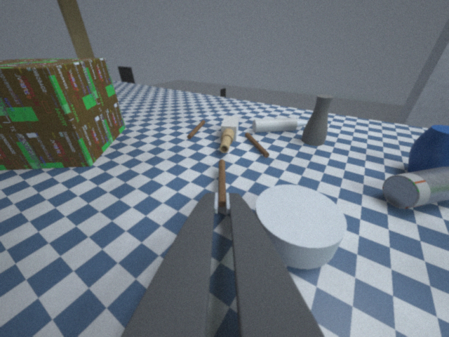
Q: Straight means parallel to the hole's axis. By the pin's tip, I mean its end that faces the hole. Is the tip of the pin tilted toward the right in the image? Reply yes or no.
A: no
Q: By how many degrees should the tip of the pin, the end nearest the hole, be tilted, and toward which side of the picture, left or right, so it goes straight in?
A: 8° to the right
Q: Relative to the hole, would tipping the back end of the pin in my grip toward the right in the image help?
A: No
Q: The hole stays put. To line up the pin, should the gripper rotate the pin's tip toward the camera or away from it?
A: Rotate the tip 2° toward the camera.
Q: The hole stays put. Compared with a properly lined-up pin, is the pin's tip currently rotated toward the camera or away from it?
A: The tip is rotated 2° away from the camera.
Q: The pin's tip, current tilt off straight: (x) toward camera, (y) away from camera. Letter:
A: y
